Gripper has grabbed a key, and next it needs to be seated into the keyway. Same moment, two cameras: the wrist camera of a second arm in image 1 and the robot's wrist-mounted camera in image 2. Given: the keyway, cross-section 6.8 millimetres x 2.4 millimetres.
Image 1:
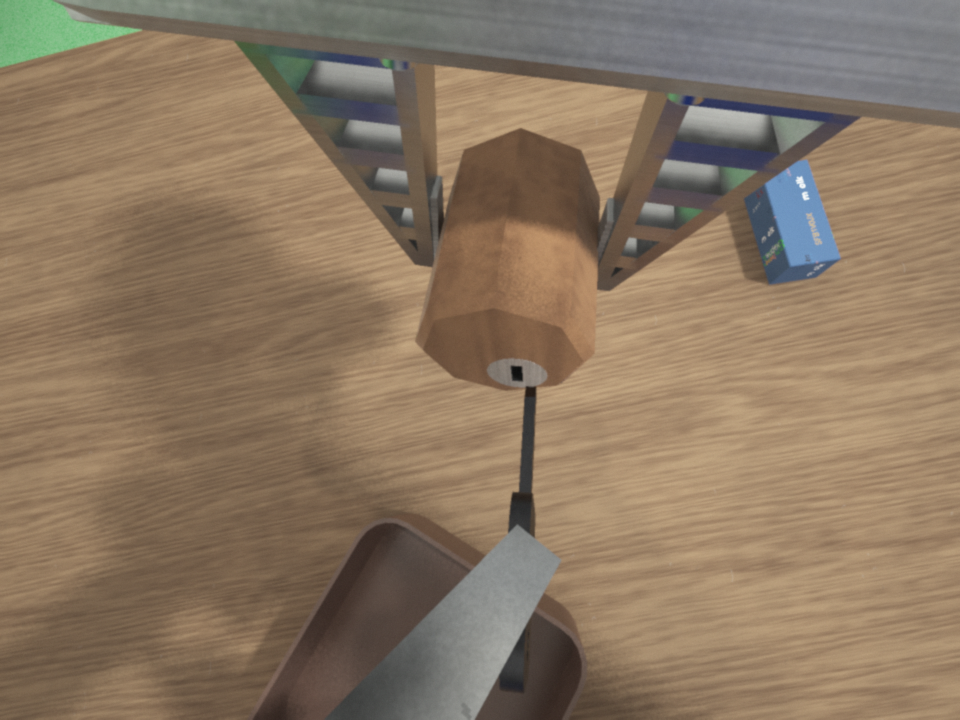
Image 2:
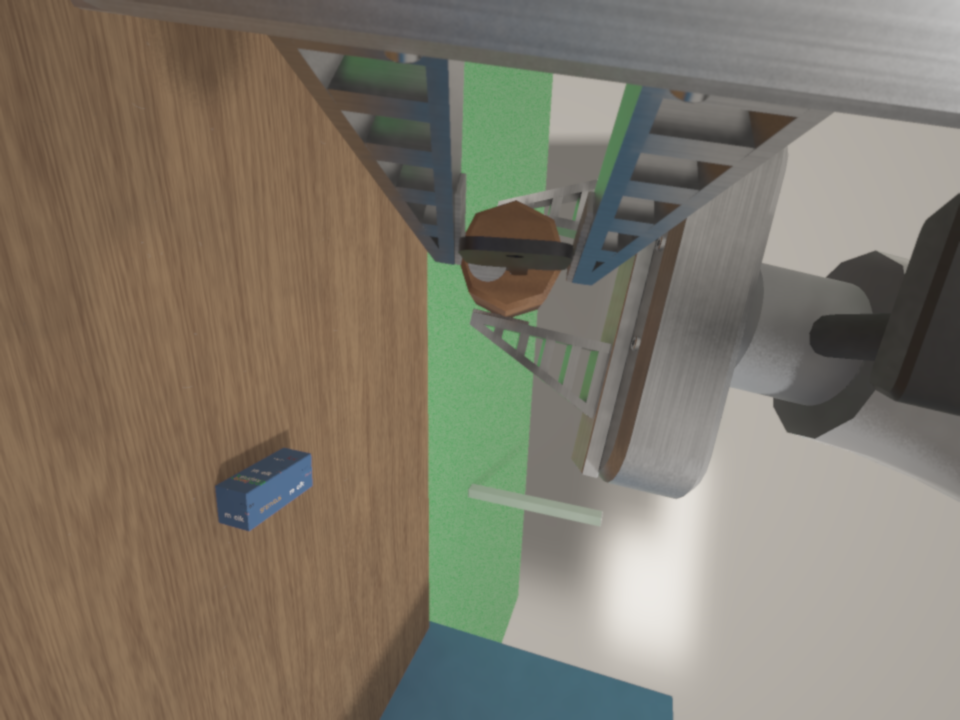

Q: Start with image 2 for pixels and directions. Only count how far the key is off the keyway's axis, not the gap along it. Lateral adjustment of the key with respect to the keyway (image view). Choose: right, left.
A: Left
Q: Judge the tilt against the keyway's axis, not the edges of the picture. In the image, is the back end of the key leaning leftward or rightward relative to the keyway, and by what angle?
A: Leftward, 2°
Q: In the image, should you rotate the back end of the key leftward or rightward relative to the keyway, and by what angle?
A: Rightward, 2°
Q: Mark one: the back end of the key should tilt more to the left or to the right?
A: right
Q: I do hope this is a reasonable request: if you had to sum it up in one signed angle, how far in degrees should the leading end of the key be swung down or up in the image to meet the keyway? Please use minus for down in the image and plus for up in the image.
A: -2°
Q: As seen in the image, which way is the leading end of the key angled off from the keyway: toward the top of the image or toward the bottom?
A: top
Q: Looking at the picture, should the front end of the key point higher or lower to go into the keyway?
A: lower
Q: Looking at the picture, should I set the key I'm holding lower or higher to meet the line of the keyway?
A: higher
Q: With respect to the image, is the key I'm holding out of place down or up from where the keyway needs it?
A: down
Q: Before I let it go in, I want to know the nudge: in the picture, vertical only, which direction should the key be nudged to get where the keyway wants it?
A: Up
